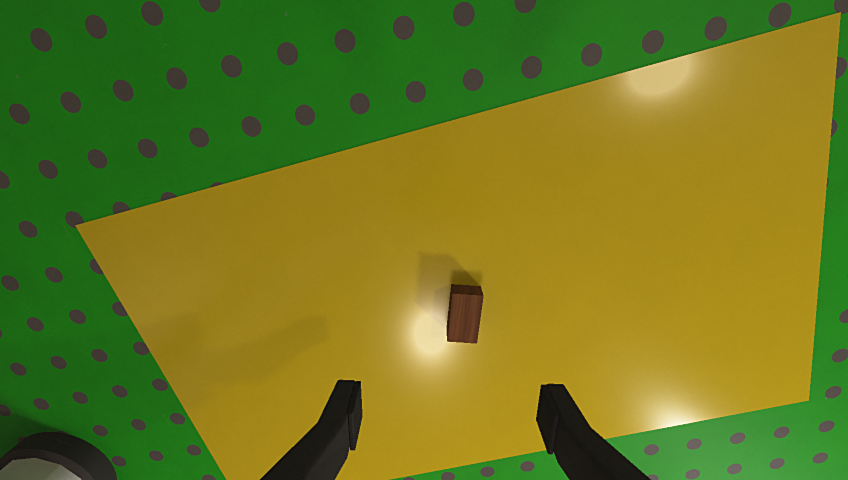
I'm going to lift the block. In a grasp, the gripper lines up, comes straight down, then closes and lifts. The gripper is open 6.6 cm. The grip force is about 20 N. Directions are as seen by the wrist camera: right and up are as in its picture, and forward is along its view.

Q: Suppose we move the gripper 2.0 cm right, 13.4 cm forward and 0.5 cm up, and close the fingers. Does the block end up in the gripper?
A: Yes.

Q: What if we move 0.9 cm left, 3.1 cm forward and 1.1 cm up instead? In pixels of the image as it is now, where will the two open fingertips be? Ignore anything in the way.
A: (352, 345) and (496, 348)
